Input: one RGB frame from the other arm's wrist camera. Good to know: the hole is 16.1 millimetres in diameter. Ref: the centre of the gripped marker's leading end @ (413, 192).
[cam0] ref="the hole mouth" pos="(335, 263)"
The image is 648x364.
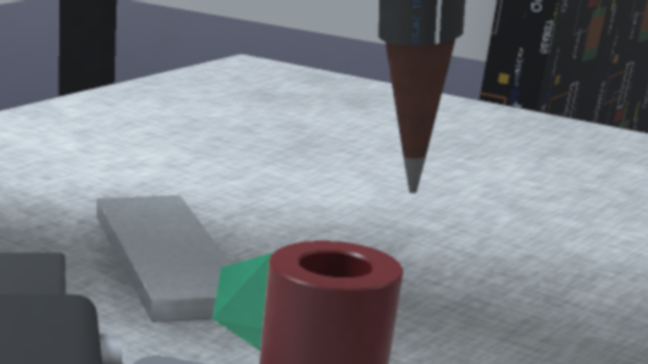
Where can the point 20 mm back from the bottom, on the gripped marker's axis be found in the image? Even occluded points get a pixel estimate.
(417, 94)

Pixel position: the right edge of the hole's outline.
(372, 267)

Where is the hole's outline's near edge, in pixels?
(333, 276)

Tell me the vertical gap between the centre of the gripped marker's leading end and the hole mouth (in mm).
22.0

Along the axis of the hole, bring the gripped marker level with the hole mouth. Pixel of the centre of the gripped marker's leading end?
(397, 292)

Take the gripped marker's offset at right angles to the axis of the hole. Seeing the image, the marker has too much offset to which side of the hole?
The right

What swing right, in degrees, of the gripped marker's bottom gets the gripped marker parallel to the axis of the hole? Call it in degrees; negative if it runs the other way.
-6

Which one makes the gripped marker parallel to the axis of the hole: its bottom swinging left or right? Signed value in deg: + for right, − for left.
-6

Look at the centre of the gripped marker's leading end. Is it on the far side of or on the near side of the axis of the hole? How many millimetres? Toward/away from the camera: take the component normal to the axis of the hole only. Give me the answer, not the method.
13.1 mm to the near side

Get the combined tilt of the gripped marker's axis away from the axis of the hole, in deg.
7
